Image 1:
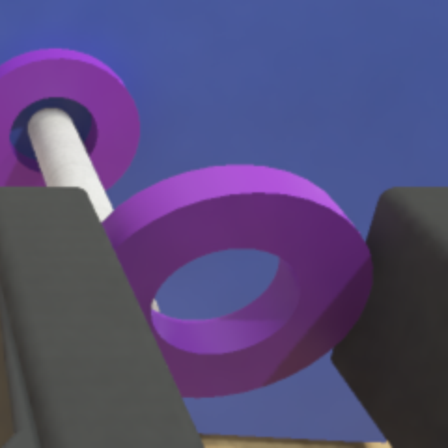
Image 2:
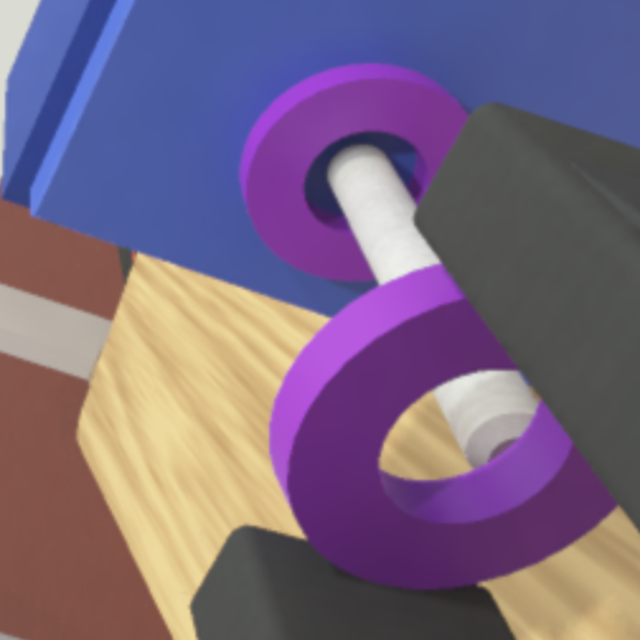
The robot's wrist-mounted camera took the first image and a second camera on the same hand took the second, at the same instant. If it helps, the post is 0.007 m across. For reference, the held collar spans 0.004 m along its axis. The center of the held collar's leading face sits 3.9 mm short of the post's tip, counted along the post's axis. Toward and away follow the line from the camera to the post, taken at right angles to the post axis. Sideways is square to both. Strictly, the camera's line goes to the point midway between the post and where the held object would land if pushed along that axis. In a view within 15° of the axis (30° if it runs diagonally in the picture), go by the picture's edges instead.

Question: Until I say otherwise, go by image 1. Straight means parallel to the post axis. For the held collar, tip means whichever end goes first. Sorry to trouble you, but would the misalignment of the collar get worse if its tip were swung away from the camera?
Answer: No
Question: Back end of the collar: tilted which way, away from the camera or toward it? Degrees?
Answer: Away from the camera, 7.9°
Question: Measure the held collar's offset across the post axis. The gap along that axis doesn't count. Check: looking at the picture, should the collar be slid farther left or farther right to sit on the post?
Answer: Farther left
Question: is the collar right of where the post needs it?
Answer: yes
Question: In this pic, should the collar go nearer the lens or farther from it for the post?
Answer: Farther
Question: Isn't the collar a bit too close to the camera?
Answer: Yes
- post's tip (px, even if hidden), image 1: (130, 325)
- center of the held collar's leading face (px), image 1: (207, 271)
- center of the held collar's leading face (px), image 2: (448, 408)
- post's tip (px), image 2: (517, 459)
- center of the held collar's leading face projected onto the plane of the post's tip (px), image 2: (429, 371)
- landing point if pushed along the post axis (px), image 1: (193, 246)
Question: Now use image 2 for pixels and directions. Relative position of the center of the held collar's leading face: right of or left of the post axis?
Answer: left
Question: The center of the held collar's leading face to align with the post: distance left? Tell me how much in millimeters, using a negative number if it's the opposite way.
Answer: -2.7
